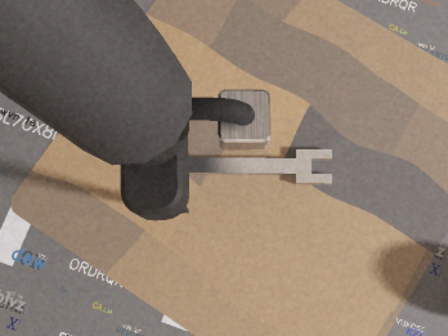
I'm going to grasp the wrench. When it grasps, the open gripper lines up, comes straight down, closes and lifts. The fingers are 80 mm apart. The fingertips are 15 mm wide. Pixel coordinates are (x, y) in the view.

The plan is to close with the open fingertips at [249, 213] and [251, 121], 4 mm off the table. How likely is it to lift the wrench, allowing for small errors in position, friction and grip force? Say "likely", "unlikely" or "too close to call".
likely
